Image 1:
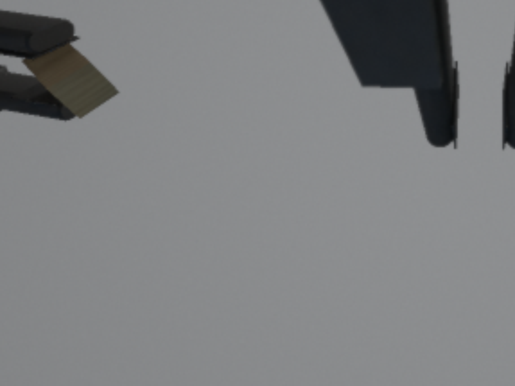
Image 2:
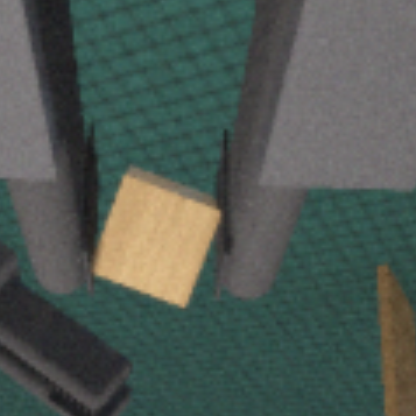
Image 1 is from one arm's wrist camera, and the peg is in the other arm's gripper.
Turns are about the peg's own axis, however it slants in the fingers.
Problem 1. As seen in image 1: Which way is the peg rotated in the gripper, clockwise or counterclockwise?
counterclockwise

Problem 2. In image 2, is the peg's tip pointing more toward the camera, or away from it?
away

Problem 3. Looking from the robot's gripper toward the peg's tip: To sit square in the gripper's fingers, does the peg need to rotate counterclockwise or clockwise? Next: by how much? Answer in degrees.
19° counterclockwise

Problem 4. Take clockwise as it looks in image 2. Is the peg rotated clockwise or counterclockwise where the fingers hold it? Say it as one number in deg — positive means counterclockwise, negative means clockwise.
-19

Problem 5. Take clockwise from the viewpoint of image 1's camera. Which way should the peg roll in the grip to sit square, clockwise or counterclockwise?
clockwise
